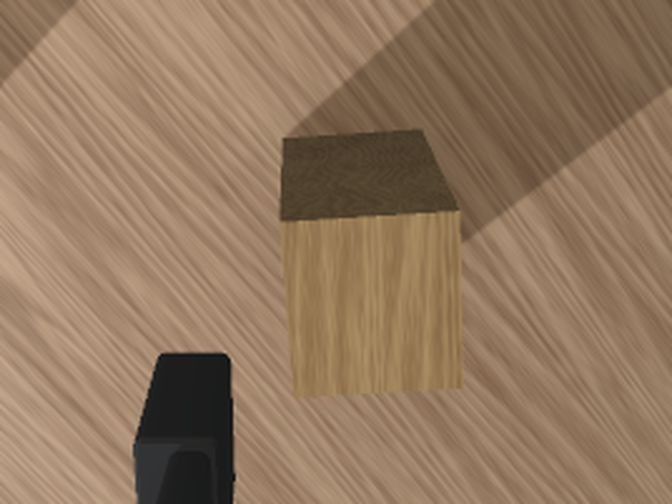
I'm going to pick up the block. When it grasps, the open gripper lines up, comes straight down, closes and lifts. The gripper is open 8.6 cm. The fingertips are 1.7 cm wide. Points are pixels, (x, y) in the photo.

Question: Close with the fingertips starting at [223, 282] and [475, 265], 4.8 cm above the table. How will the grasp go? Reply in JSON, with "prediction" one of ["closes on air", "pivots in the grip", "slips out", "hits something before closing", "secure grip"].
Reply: {"prediction": "secure grip"}
